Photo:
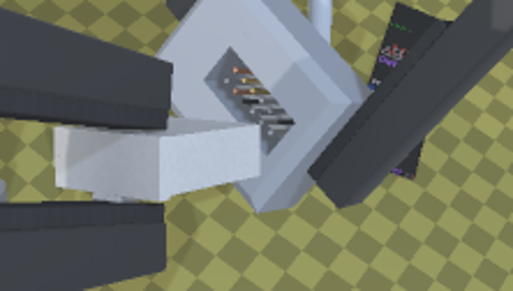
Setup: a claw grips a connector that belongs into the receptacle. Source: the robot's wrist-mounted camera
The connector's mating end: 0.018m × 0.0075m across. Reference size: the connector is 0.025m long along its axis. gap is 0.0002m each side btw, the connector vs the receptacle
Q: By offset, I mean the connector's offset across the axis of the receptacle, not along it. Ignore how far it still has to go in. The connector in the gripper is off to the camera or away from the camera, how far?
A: To the camera, 3 mm.
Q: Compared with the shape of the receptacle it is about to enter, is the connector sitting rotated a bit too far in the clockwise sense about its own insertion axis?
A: No
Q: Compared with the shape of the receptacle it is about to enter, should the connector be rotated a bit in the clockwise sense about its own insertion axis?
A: Yes
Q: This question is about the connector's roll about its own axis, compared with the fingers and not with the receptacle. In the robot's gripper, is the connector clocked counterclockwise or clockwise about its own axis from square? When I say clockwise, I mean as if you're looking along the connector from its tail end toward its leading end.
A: clockwise
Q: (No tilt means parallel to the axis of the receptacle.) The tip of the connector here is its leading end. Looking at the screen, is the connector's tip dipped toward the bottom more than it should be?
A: No
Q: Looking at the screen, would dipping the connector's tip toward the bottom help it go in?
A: Yes
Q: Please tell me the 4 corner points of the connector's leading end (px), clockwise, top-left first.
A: [168, 116], [261, 124], [260, 175], [168, 164]
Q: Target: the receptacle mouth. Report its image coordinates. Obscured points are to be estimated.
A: [247, 100]
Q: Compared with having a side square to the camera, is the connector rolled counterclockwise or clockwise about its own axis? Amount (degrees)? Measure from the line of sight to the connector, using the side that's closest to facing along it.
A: 11.3° clockwise
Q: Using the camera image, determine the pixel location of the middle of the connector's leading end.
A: [212, 145]
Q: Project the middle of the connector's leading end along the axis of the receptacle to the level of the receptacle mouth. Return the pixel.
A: [263, 143]
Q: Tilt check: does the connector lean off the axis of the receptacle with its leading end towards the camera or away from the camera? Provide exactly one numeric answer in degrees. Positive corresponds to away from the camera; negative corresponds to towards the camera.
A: -4.0
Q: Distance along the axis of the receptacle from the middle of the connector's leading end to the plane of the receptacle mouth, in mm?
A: 16 mm
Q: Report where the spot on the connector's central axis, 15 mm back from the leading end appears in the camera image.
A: [150, 155]
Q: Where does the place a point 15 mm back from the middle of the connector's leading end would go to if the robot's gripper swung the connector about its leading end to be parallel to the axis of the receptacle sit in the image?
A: [155, 147]
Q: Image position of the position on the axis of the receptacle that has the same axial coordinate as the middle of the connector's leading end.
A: [196, 98]
